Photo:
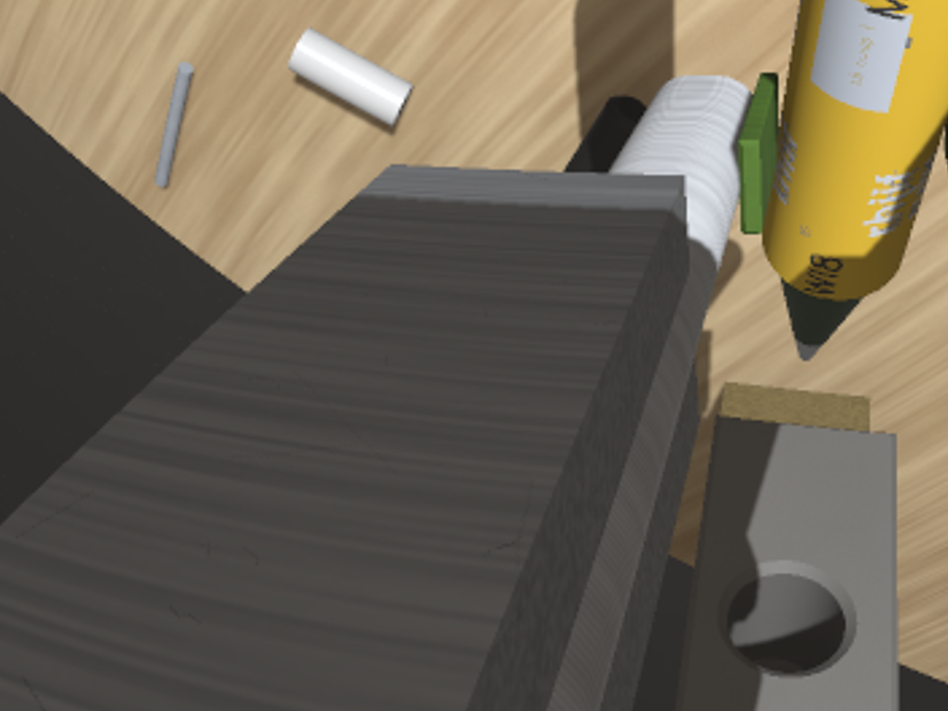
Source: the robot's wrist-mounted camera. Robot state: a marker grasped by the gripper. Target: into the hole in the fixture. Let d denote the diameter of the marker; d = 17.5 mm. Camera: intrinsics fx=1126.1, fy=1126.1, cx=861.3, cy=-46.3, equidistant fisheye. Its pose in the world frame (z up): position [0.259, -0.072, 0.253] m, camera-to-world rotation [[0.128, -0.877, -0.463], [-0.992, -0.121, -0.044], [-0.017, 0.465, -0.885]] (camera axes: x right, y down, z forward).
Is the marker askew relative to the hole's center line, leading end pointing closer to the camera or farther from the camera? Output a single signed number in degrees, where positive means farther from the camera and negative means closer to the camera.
10

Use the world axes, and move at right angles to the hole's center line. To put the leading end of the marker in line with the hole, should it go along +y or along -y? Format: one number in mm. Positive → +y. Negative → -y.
-3.8

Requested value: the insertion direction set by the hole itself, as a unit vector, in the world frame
[-1.00, 0.00, 0.00]

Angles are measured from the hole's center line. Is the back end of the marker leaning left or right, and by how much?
Right, 3°

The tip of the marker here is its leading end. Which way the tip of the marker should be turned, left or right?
It should be turned to the right.

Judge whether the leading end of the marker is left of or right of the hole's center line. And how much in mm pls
left, 3.8 mm

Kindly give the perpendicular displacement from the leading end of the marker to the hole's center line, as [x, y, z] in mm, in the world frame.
[0.0, -3.8, 1.0]

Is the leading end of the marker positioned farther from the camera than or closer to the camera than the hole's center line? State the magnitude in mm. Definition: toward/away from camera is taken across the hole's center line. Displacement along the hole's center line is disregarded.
farther, 0.8 mm
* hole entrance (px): x=787, y=617
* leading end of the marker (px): x=805, y=355
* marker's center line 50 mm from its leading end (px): x=863, y=115
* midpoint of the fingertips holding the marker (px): x=861, y=112
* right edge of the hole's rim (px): x=846, y=626
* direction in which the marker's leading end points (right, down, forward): [-0.16, 0.78, 0.61]
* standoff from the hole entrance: 76.4 mm
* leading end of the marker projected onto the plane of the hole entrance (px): x=767, y=611
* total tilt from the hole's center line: 10°
